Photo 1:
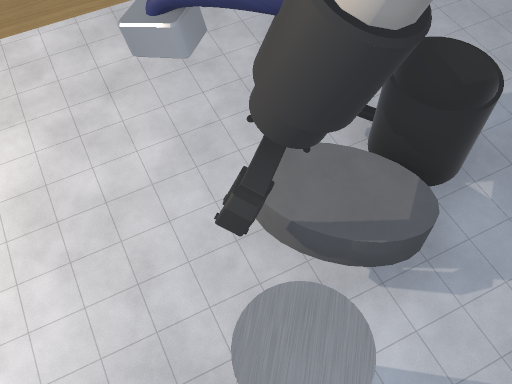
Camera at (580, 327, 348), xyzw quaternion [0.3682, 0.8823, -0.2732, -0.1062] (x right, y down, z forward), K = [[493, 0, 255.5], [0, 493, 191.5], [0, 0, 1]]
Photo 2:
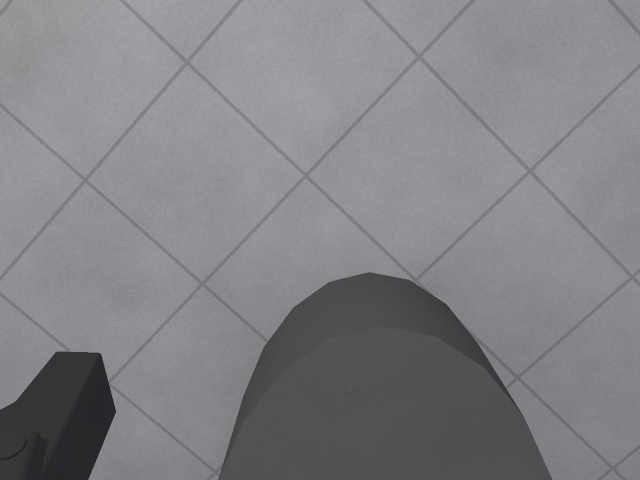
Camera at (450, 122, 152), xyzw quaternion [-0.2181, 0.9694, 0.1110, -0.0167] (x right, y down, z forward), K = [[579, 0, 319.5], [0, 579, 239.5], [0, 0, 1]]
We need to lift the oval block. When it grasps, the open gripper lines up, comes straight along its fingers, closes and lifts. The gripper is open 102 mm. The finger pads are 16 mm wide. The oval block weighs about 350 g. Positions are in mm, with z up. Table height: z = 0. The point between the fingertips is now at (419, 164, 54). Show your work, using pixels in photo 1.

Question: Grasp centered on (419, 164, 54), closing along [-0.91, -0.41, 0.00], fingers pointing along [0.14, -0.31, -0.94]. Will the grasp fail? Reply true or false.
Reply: Open fingertips: (233, 212) and (281, 112)
Their height above the table: 54 mm
Way in: clear.
Between the pads: nothing. They close 11 mm short of it.
Answer: true
